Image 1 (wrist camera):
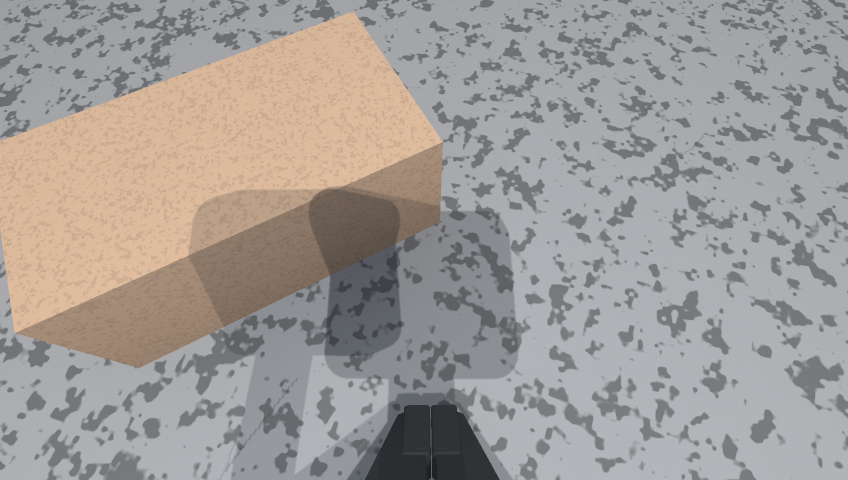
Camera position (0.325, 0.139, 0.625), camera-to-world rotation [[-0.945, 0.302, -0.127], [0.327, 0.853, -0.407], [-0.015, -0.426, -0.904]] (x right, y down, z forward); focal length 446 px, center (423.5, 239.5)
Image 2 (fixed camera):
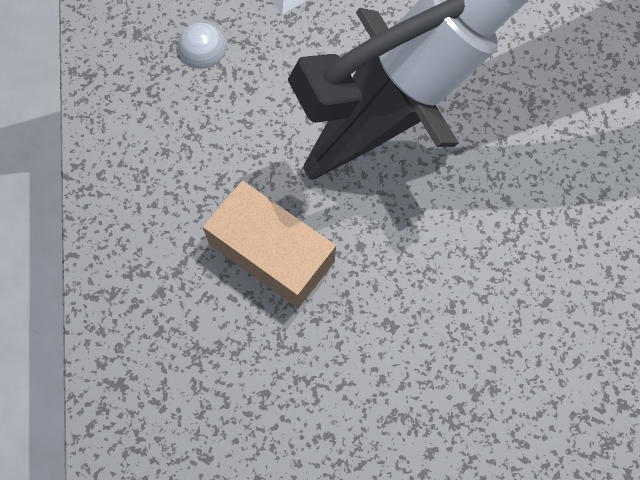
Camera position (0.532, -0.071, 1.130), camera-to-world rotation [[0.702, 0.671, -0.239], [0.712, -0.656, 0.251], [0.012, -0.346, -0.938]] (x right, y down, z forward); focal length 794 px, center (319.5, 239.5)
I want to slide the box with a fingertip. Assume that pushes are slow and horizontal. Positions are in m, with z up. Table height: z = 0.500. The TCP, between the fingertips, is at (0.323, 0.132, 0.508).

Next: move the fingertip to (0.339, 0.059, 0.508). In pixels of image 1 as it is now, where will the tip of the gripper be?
(301, 194)

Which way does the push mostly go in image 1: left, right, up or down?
up

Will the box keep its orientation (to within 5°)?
No

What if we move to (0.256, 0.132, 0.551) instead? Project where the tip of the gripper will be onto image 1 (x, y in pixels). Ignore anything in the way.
(786, 266)

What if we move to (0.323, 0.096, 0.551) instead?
(366, 208)

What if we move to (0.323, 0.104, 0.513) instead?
(394, 305)
